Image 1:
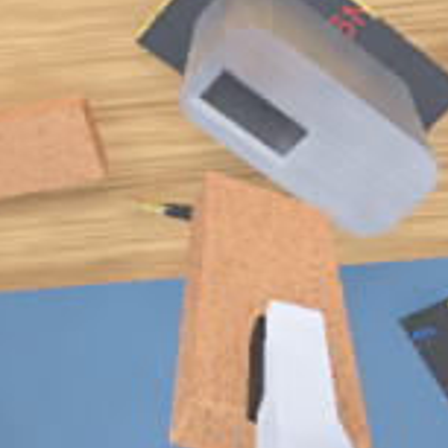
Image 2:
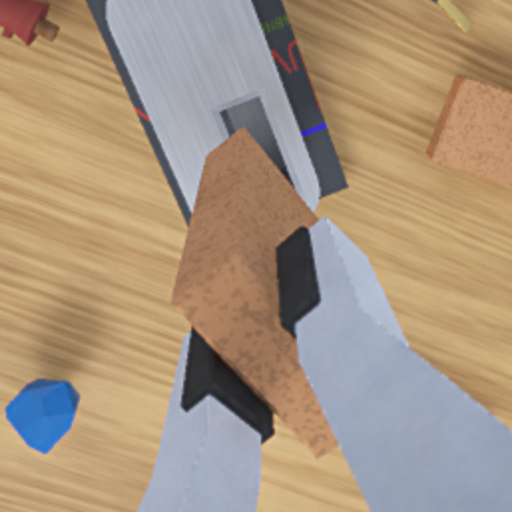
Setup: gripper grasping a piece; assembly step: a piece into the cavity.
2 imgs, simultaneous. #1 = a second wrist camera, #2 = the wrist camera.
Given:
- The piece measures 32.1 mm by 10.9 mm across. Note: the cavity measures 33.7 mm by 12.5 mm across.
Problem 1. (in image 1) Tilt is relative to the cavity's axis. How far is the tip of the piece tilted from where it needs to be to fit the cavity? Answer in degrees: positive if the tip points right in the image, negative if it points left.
-2°

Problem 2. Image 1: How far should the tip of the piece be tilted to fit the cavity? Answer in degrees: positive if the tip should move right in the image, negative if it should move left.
+2°

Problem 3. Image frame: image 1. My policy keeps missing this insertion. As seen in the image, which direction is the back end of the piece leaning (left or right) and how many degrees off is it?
Right, 2 degrees

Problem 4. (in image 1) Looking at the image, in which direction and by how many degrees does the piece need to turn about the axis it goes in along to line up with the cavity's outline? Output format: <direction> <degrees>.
clockwise 17

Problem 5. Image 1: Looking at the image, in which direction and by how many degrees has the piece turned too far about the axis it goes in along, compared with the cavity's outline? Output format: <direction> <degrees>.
counterclockwise 17

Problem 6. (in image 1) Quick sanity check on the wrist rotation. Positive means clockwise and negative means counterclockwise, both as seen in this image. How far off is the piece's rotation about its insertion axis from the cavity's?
-17°

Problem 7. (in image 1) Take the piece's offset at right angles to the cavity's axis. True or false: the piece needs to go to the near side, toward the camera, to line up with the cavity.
True

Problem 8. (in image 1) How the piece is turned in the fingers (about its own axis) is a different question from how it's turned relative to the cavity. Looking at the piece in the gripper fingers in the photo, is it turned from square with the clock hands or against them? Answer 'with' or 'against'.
with

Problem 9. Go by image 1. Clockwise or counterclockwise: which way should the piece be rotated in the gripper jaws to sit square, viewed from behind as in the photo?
Counterclockwise

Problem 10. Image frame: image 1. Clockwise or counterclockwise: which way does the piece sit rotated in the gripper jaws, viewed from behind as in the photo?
Clockwise

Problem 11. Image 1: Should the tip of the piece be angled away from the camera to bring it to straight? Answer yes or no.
no

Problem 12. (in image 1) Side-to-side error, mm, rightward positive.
2 mm
